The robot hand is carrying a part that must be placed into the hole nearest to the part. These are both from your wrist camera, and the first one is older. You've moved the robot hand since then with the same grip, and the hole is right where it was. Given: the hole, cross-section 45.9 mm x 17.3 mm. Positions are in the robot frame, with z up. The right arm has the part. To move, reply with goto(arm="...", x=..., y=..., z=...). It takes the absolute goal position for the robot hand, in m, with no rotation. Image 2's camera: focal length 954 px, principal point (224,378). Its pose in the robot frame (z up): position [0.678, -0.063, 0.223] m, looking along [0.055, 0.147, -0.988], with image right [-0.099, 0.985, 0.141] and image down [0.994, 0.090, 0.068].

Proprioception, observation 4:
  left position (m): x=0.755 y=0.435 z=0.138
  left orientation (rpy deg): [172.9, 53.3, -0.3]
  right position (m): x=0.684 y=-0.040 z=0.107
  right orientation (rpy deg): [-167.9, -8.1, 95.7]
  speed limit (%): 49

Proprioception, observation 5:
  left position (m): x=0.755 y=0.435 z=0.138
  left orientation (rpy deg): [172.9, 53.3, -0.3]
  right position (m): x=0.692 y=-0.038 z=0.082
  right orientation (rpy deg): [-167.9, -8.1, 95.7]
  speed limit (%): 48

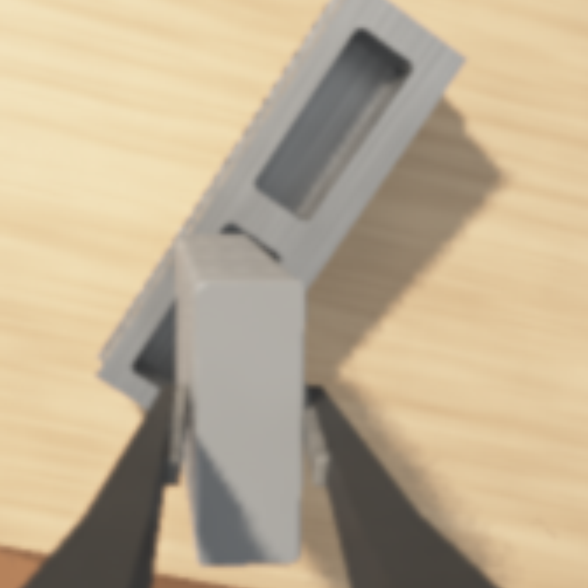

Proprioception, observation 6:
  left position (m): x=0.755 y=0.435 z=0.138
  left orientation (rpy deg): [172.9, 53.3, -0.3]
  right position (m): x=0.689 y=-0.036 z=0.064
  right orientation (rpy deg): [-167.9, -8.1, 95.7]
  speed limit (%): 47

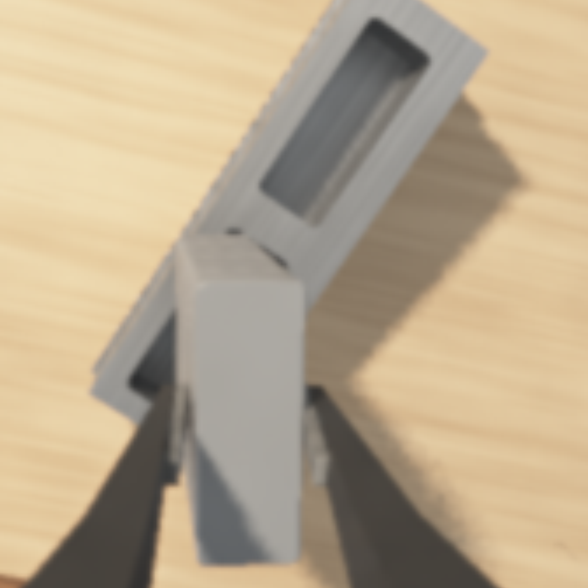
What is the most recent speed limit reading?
47%
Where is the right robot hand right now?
x=0.689 y=-0.036 z=0.064
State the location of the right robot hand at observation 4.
x=0.684 y=-0.040 z=0.107
